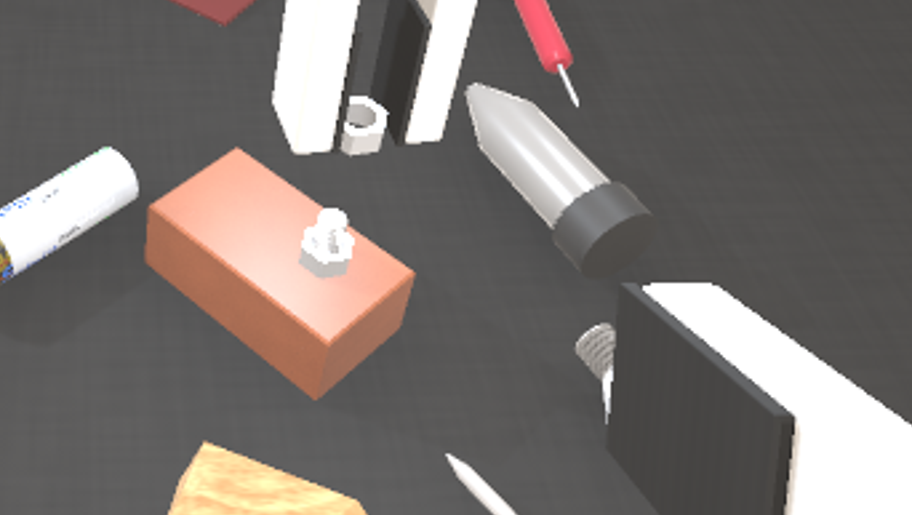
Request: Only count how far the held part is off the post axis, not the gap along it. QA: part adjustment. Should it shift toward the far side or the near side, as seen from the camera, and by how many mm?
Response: Far side, 1.9 mm

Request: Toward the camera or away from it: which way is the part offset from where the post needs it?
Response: Toward

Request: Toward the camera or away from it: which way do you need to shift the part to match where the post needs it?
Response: Away
